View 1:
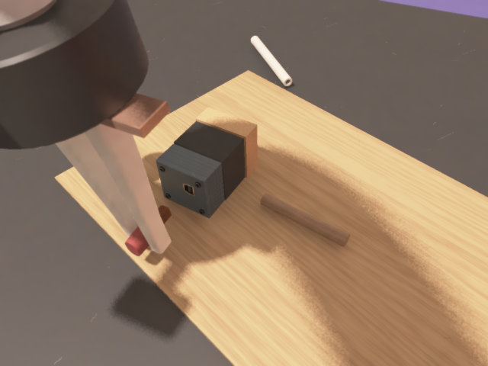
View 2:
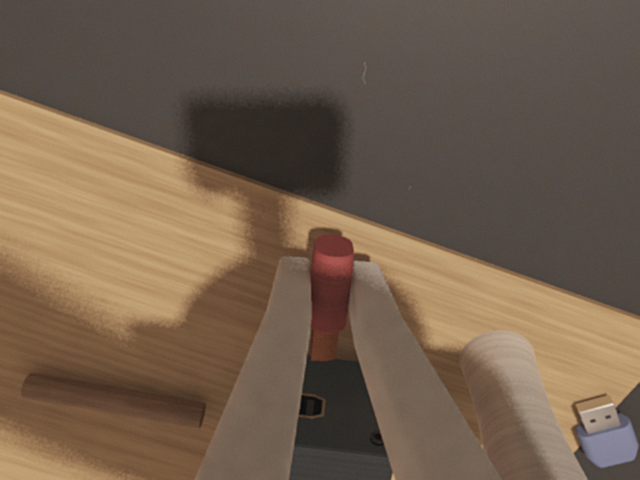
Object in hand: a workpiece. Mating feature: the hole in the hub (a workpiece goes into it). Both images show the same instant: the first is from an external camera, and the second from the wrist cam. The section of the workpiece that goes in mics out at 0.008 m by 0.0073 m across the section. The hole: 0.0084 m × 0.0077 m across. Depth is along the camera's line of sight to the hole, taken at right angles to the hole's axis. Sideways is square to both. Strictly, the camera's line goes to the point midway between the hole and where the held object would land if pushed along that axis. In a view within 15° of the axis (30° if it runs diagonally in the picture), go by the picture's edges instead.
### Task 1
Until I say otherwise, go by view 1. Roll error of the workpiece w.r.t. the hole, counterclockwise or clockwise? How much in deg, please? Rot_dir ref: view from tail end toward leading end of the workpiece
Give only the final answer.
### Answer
Counterclockwise, 6 deg
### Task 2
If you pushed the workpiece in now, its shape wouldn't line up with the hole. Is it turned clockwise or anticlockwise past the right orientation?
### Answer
It's turned anticlockwise past it.
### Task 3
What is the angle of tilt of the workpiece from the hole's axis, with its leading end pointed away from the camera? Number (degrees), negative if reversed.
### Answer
-4
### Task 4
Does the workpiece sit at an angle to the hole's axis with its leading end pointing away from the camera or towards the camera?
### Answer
Towards
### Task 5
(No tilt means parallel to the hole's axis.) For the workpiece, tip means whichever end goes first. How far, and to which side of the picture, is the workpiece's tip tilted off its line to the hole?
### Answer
3° to the left
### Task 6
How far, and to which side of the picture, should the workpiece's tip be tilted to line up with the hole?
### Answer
3° to the right
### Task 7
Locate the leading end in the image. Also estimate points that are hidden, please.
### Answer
(166, 209)
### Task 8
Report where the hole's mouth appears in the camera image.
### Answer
(188, 189)
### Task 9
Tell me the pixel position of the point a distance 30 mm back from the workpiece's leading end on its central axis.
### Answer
(138, 242)
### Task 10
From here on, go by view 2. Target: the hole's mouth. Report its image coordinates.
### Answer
(310, 405)
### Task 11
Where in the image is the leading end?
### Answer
(322, 353)
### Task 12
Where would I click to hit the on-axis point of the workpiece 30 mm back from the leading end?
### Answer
(332, 265)
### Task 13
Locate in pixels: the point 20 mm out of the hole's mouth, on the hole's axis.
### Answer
(315, 359)
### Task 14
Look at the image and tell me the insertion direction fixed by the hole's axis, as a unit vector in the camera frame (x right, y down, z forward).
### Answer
[-0.08, 0.86, 0.49]
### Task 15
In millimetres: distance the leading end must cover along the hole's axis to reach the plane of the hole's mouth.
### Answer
23.0 mm
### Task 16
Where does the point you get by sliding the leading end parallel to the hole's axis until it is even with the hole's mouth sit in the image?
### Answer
(316, 407)
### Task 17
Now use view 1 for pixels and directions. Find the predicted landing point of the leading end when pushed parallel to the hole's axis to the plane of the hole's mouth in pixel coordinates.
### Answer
(186, 188)
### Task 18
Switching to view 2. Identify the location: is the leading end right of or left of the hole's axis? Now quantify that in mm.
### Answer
Right, 2.1 mm
